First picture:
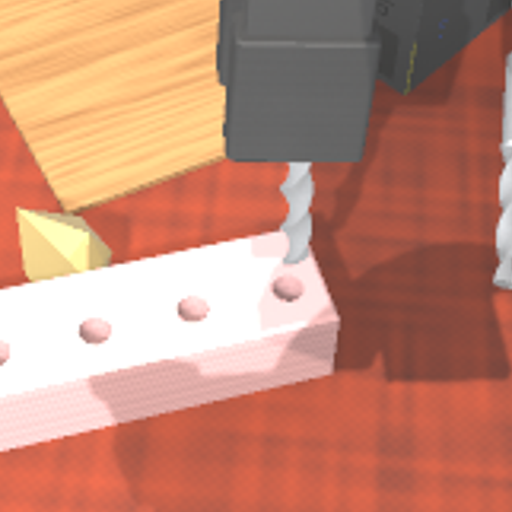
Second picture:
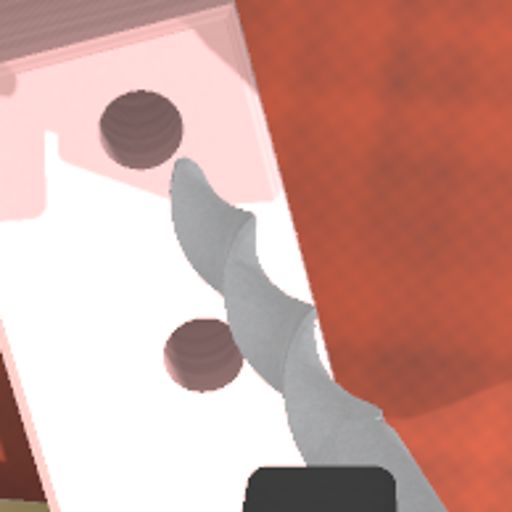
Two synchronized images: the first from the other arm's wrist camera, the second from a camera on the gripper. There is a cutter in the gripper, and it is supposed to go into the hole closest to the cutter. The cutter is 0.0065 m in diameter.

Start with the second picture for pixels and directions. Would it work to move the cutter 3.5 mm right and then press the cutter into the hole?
Not yet. That move goes the wrong way. Swing the cutter's back end 11° left and 5° closer to the camera, pivoting on its leading end. Shift the cutter 3.5 mm left. Then slide it straight in.
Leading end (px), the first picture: [295, 257]
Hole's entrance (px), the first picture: [287, 288]
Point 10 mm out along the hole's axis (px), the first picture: [290, 261]
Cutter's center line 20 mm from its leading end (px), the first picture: [296, 213]
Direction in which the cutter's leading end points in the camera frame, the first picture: [0.05, 0.49, 0.87]
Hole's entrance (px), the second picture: [140, 130]
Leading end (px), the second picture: [192, 190]
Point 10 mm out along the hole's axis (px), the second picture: [146, 171]
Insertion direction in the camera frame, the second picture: [-0.15, -0.34, 0.93]
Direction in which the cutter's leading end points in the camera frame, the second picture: [-0.33, -0.38, 0.86]
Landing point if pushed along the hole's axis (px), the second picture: [182, 123]
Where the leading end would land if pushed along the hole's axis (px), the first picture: [291, 301]
